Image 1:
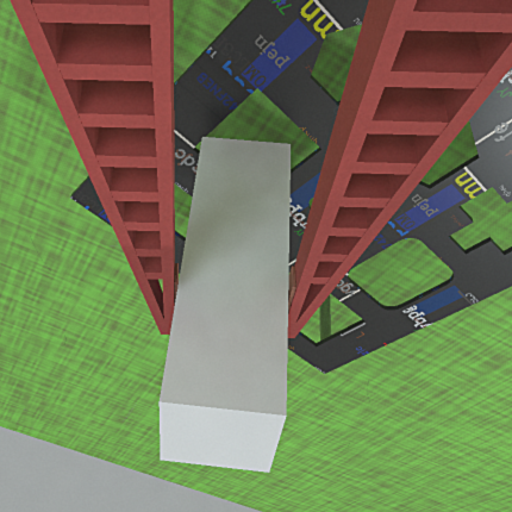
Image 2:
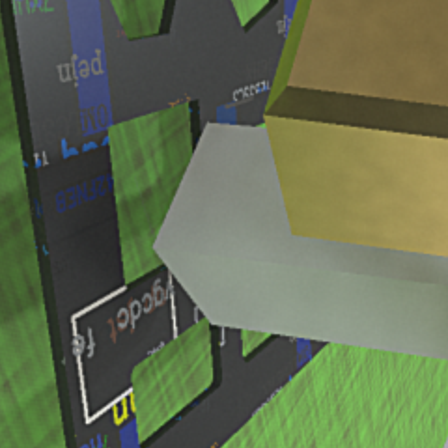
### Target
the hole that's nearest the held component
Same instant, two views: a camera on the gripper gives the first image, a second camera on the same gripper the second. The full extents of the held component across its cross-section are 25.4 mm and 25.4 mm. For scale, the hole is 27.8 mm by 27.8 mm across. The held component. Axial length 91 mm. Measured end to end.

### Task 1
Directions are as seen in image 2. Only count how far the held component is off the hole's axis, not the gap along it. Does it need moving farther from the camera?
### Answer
No.

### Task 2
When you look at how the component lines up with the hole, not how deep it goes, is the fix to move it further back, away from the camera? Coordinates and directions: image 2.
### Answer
No

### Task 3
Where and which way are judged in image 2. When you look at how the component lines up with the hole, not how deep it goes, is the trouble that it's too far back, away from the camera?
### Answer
Yes

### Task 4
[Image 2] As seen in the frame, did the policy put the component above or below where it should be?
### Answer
Below
